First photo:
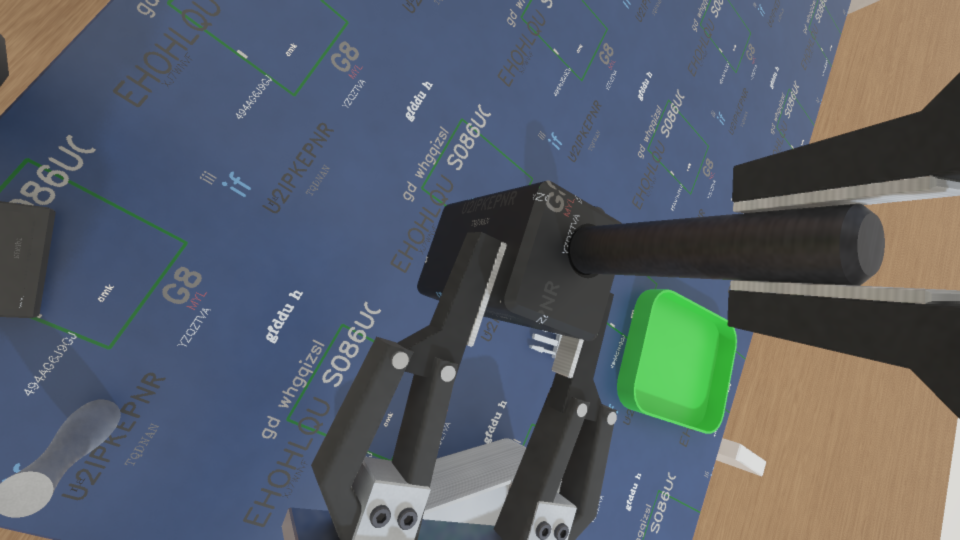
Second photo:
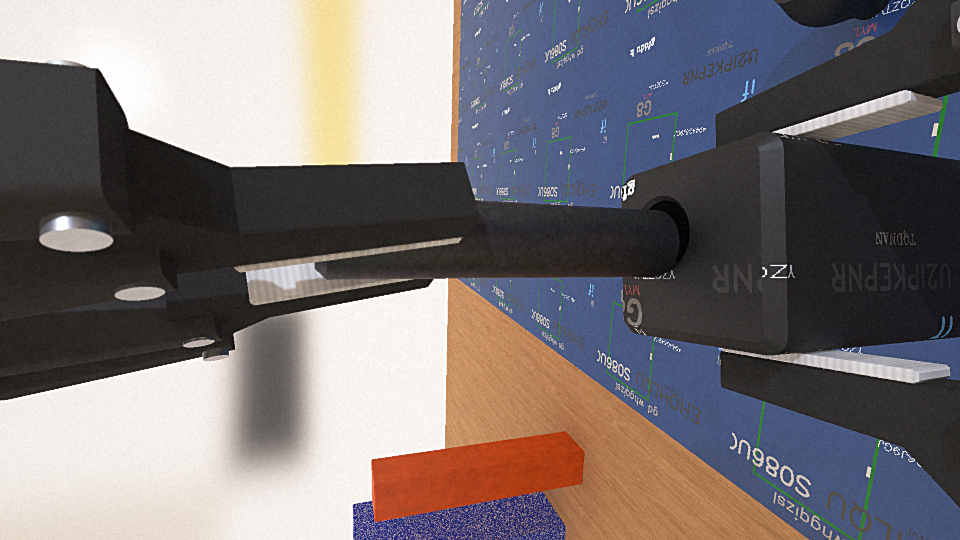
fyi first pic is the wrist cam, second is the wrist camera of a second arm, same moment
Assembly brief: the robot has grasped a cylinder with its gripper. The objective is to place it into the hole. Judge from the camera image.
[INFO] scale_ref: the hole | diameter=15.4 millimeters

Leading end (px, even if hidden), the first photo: (584, 250)
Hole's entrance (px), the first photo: (588, 251)
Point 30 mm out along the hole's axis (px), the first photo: (670, 249)
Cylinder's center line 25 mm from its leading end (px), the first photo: (649, 248)
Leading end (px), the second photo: (660, 243)
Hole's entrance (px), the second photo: (659, 235)
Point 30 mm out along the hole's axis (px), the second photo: (538, 231)
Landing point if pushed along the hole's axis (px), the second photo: (660, 243)
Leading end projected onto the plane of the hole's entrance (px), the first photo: (583, 250)
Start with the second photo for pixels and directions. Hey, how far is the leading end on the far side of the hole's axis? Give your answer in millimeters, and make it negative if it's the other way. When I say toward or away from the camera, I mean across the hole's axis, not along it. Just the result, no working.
-1
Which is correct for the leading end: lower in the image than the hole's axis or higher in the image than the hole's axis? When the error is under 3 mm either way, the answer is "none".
none
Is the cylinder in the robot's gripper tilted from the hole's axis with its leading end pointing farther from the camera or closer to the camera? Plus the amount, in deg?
0 degrees
